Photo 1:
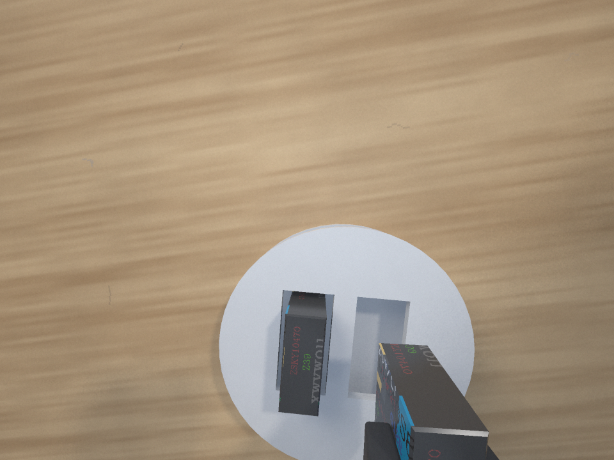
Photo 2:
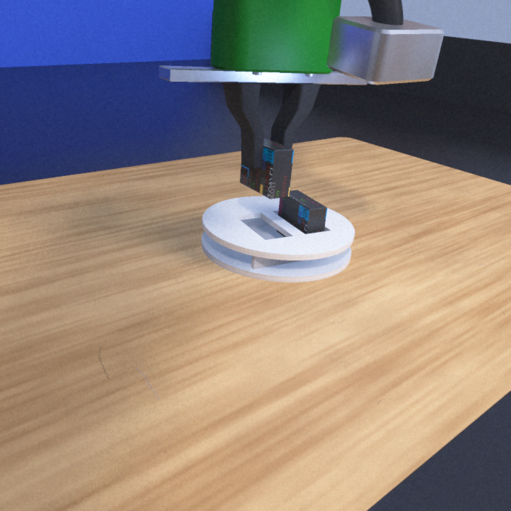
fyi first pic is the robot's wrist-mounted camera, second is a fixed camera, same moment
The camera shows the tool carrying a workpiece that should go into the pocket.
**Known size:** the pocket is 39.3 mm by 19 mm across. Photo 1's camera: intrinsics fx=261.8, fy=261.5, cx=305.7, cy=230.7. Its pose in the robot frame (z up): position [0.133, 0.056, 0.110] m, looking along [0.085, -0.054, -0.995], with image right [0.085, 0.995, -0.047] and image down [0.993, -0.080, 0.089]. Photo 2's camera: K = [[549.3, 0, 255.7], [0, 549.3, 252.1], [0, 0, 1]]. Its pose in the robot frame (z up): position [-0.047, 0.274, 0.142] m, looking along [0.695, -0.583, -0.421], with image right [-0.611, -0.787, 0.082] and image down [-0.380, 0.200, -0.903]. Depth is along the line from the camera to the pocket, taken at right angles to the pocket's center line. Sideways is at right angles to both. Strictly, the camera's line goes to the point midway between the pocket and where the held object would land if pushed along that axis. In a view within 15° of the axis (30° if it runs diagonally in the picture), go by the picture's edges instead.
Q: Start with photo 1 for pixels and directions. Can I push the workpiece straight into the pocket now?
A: No. Turn the workpiece 3° clockwise, as seen from its tail end. Then guide it straight in.
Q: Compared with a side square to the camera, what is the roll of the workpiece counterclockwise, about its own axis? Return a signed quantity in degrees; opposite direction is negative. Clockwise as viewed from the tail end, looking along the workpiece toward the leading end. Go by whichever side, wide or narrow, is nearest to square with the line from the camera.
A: -22
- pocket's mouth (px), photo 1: (378, 350)
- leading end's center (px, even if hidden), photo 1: (398, 398)
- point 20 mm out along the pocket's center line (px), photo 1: (393, 388)
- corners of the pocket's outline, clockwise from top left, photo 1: (357, 296), (410, 301), (398, 403), (347, 397)
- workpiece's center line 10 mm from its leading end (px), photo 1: (410, 429)
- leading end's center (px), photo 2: (263, 190)
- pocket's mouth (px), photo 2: (262, 225)
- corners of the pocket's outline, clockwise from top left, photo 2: (234, 215), (260, 212), (293, 236), (265, 240)
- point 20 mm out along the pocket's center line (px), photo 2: (265, 194)
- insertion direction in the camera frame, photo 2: [-0.08, 0.90, 0.42]
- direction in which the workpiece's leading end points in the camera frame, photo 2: [-0.08, 0.92, 0.39]
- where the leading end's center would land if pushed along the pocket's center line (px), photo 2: (260, 224)
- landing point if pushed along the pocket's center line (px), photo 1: (380, 354)
